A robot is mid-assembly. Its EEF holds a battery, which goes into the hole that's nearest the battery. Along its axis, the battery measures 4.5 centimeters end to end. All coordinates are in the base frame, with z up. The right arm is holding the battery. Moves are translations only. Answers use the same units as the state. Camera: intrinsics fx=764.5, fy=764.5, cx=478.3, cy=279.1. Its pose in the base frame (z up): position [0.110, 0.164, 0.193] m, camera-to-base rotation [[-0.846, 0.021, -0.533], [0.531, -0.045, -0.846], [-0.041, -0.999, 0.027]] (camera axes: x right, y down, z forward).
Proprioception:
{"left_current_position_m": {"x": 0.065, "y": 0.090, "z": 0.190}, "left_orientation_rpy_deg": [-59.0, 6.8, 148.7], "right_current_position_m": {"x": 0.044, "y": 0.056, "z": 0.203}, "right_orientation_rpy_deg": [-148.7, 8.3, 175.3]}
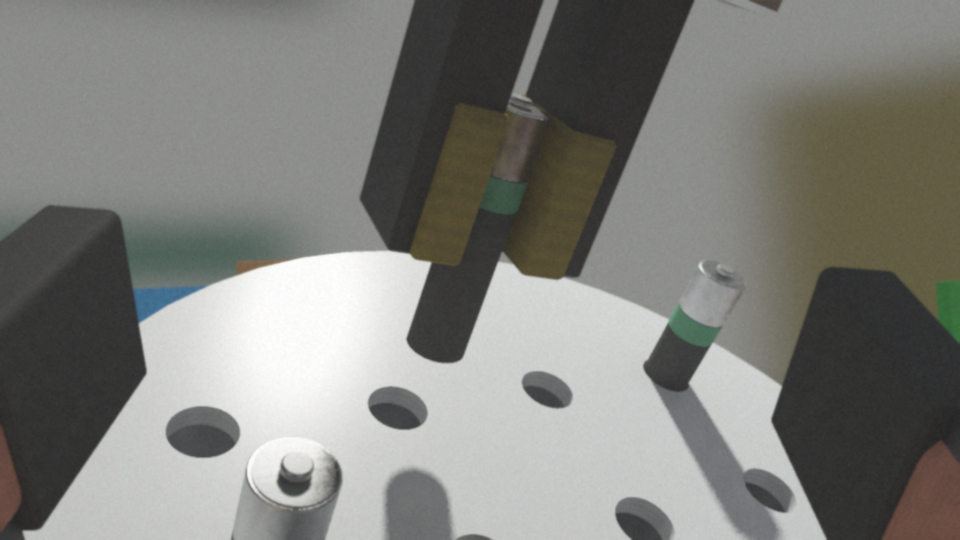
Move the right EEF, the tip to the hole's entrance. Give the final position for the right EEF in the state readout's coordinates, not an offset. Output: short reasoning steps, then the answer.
Now at {"x": 0.044, "y": 0.056, "z": 0.203}
Move by {"x": 0.003, "y": -0.009, "z": -0.011}
x: 0.044 + 0.003 = 0.047
y: 0.056 - 0.009 = 0.047
z: 0.203 - 0.011 = 0.192
Answer: {"x": 0.047, "y": 0.047, "z": 0.192}
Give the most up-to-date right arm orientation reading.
[-148.7, 8.3, 175.3]
